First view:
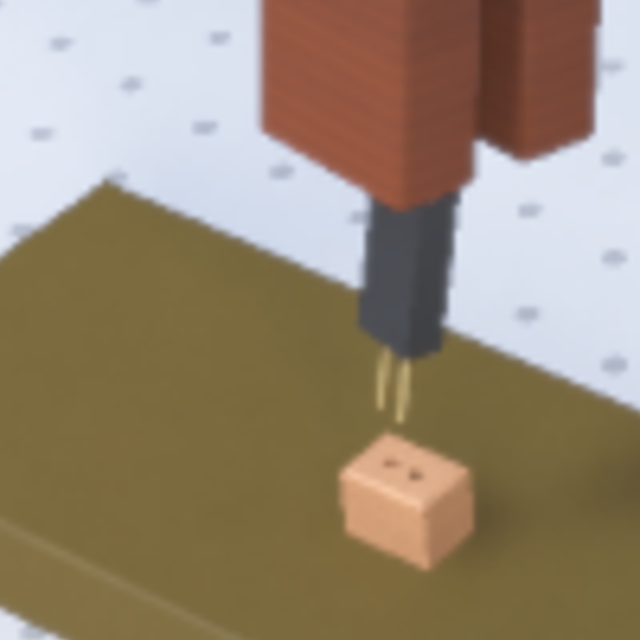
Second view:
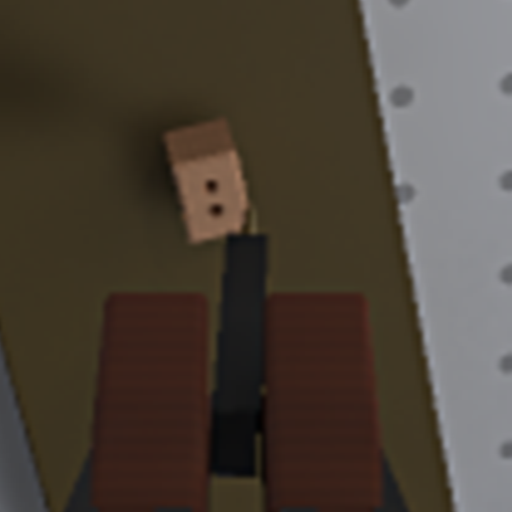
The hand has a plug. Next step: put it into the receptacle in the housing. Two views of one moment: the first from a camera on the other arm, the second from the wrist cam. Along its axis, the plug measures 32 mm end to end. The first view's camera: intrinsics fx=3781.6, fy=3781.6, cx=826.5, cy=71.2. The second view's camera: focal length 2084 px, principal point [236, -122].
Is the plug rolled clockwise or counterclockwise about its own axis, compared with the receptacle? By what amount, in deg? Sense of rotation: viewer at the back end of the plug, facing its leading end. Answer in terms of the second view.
Unclear from this view: probably between 28 deg clockwise and 6 deg counterclockwise. I'd look again from closer, or from another side.
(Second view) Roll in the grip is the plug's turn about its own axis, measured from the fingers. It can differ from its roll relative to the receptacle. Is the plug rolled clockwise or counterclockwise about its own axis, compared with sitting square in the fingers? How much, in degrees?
Unclear from this view: probably between 28 deg clockwise and 7 deg counterclockwise. I'd look again from closer, or from another side.
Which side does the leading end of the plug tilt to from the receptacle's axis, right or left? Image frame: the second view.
Right
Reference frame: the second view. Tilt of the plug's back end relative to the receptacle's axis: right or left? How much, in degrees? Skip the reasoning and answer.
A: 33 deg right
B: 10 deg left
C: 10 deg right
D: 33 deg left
B
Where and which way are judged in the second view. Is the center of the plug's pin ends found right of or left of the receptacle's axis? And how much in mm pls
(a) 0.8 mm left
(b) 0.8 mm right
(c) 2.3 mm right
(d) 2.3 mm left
c
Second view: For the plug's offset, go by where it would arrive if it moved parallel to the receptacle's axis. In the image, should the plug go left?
Yes
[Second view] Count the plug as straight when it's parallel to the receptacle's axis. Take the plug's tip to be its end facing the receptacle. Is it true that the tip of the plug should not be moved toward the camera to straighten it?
No
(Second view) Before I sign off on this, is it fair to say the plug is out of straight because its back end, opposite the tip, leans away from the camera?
No
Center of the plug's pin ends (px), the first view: [391, 412]
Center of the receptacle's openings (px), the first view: [404, 467]
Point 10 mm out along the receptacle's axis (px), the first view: [394, 367]
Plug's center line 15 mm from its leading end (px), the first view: [409, 244]
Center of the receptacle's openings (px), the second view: [213, 199]
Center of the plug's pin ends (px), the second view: [248, 225]
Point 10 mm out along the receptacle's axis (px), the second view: [230, 257]
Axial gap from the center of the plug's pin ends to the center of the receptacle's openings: 7.6 mm
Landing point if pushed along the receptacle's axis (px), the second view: [234, 182]
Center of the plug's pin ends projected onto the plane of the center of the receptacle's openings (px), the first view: [398, 488]
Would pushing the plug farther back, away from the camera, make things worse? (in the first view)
No
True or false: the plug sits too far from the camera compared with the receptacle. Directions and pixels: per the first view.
False
